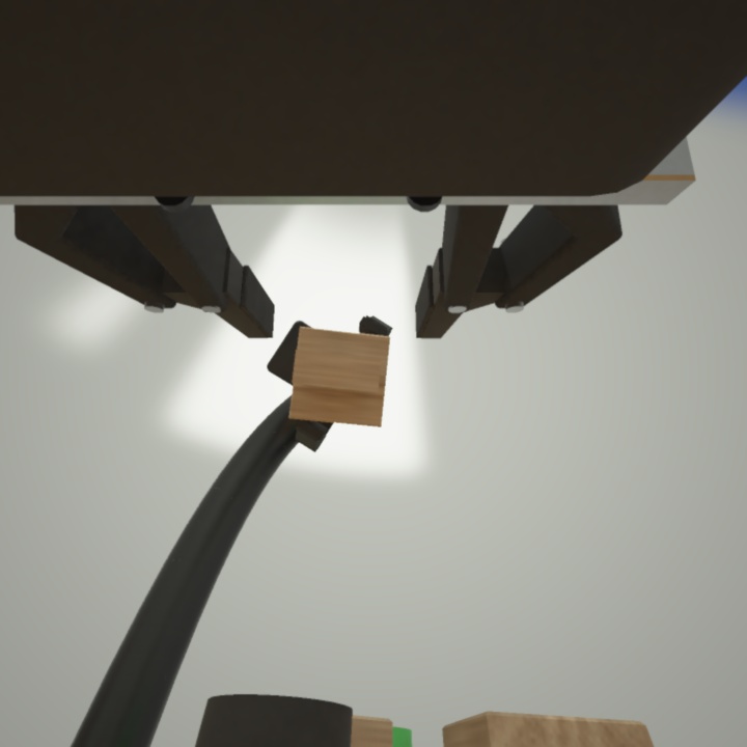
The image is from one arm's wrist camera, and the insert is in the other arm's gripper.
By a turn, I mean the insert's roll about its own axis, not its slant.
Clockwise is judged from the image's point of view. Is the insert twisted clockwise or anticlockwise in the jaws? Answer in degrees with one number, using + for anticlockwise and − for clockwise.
26
